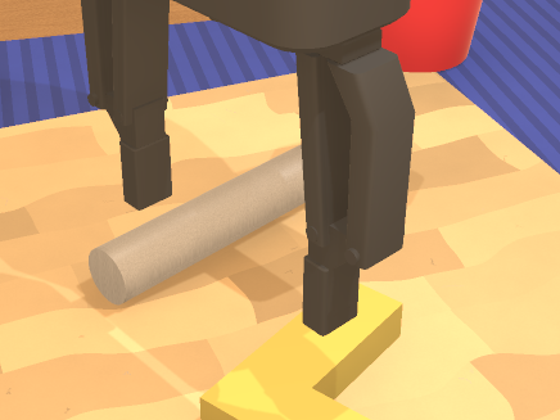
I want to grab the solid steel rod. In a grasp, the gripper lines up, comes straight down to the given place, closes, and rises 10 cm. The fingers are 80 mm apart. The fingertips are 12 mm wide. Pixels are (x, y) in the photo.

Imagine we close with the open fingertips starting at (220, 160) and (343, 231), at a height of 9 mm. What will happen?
It's held firmly, and lifts cleanly.
